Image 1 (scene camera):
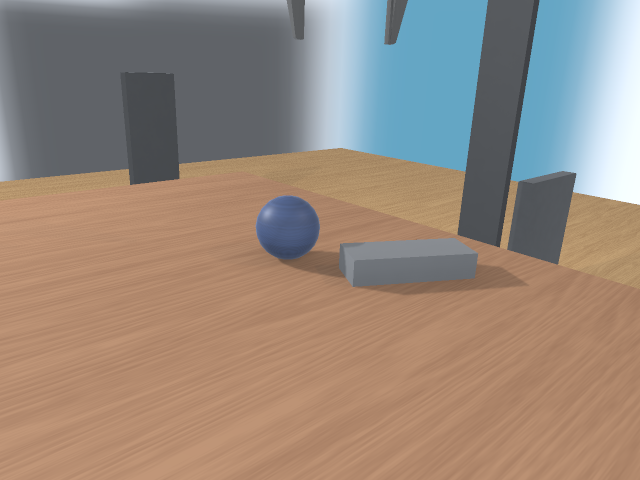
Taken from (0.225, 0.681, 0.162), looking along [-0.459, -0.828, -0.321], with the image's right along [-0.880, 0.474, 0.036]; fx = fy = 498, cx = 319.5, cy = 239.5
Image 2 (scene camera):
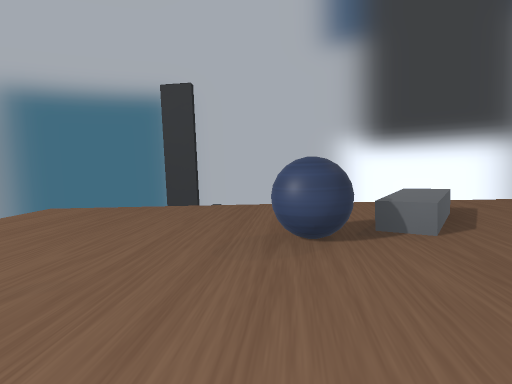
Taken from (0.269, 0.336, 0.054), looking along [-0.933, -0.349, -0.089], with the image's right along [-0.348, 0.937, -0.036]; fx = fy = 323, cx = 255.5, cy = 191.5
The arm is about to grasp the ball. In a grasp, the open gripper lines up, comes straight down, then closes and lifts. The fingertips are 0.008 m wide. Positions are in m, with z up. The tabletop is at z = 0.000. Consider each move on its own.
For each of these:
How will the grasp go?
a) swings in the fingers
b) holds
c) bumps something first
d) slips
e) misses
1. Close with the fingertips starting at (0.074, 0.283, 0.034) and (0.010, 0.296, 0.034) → b
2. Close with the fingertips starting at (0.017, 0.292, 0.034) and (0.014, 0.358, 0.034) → c
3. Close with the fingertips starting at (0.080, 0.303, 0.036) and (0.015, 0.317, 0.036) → d
